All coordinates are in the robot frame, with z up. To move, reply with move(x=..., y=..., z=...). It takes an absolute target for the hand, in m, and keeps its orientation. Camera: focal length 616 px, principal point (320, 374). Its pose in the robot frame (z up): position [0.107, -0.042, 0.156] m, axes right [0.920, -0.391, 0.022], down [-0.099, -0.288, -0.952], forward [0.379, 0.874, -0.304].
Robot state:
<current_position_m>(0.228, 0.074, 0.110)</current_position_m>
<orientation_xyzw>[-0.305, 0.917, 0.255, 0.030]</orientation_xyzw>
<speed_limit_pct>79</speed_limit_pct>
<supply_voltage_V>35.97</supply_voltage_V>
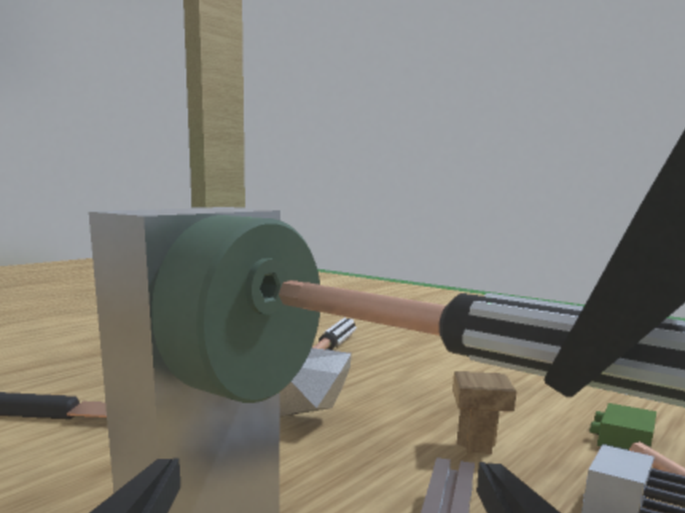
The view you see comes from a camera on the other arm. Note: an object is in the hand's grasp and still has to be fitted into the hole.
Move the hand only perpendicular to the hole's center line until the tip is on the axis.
move(x=0.226, y=0.073, z=0.112)
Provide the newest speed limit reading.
79%
